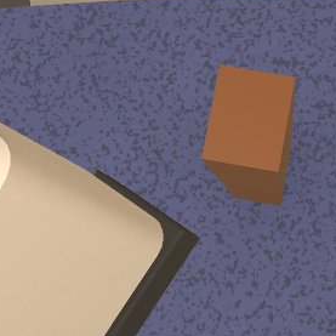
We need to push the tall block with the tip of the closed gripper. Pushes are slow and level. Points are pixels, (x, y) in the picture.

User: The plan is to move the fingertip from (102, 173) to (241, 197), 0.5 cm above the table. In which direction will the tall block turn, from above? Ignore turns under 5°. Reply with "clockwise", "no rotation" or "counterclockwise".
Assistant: counterclockwise
